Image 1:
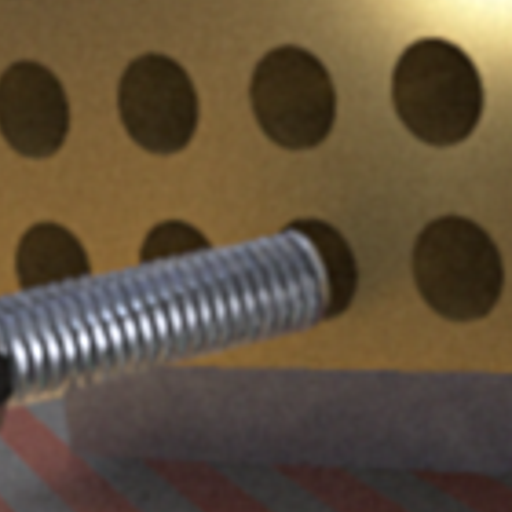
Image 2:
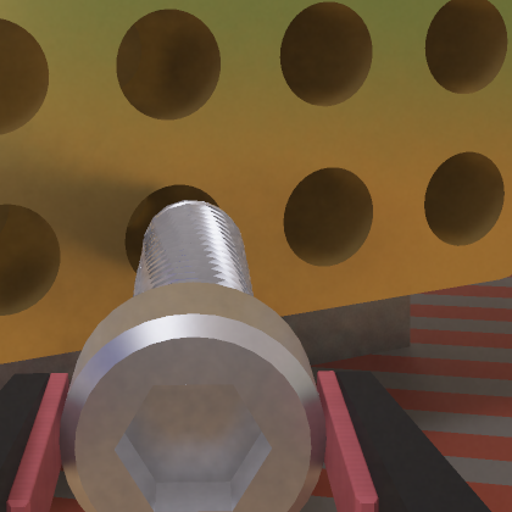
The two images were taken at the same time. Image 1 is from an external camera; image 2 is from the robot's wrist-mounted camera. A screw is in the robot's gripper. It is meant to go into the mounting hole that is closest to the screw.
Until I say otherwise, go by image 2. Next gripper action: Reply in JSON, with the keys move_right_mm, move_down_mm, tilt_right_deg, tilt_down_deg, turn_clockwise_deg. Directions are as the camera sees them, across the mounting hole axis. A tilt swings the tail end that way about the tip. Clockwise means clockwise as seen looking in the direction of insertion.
{"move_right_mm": -1.3, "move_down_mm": -0.9, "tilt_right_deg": 21, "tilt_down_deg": -1, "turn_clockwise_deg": 0}

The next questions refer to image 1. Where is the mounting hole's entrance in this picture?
(313, 269)

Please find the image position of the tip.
(302, 280)

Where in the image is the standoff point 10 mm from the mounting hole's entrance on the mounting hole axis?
(283, 280)

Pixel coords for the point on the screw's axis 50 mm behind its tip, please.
(73, 333)

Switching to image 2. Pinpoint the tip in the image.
(192, 247)

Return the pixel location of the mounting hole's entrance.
(176, 237)

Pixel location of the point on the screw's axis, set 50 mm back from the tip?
(193, 339)

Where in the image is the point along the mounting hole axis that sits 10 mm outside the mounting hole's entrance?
(194, 249)

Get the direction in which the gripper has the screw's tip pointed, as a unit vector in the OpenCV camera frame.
[-0.03, -0.20, 0.98]

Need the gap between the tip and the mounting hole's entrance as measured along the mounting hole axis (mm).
5.6 mm

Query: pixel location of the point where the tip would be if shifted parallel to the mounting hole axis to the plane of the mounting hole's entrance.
(182, 241)

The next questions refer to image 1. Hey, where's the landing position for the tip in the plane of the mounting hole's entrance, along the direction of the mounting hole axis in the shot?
(319, 274)

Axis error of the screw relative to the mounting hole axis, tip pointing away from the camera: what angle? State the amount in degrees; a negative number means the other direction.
-20

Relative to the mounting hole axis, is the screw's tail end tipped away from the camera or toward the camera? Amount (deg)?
Away, 20°
